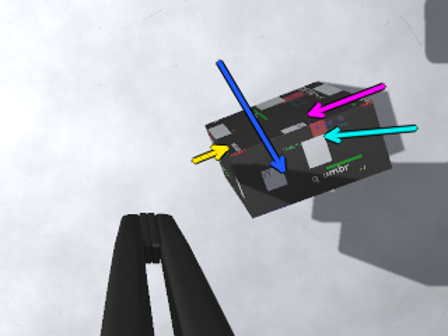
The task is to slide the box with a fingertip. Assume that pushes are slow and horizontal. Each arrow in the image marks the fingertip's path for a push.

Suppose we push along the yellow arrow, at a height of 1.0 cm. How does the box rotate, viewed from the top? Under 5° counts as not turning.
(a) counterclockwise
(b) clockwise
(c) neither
c
